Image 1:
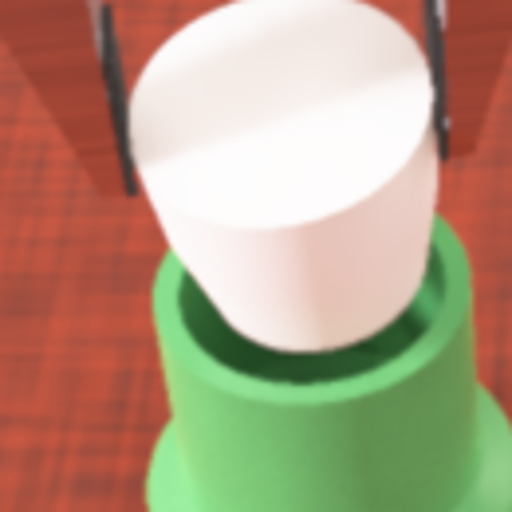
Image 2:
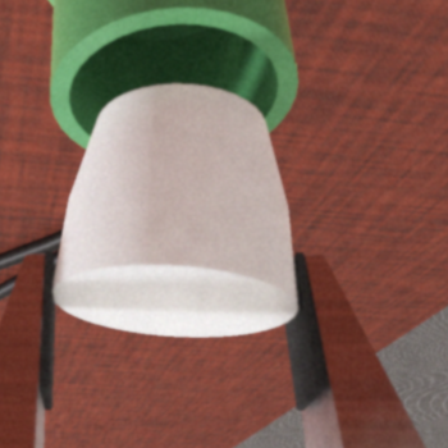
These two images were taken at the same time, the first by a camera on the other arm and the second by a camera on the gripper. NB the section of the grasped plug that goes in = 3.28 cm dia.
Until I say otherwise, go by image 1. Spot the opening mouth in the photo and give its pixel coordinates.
(311, 286)

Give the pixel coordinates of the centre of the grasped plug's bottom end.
(318, 262)

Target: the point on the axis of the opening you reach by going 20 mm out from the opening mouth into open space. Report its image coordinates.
(297, 166)

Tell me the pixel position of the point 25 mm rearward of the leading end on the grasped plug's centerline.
(283, 128)

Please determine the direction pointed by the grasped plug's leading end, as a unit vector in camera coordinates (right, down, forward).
[0.16, 0.56, 0.81]

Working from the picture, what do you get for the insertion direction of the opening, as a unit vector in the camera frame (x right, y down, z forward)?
[0.09, 0.67, 0.74]

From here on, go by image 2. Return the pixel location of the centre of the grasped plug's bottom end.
(180, 131)

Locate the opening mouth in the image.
(172, 99)

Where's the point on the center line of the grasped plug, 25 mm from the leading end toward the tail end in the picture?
(173, 280)

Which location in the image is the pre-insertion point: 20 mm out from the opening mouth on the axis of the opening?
(179, 206)

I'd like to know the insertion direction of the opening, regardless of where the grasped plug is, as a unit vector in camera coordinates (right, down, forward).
[0.00, -0.87, 0.50]

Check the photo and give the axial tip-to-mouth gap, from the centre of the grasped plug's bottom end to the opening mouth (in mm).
5.3 mm

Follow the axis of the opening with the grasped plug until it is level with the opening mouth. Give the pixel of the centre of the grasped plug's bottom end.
(178, 104)

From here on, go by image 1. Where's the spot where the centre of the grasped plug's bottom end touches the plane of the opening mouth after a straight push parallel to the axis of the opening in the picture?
(321, 293)

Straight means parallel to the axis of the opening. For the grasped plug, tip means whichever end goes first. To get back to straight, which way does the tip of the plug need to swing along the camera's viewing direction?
Toward the camera

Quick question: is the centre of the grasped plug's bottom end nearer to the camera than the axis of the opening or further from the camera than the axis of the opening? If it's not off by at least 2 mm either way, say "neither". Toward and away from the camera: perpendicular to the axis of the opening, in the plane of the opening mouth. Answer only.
neither

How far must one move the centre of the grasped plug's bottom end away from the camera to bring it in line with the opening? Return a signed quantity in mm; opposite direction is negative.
1.3

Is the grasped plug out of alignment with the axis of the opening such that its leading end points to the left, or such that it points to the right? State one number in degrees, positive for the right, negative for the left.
5.0

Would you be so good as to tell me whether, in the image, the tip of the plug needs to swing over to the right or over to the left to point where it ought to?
It needs to swing 5.0° over to the left.

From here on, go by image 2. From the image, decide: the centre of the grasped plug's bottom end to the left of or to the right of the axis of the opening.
Right

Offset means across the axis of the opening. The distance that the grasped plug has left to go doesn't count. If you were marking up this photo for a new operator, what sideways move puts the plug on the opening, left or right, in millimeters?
Left, 0.9 mm

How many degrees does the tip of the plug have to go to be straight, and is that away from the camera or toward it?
6.3°, away from the camera

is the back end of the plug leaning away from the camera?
yes
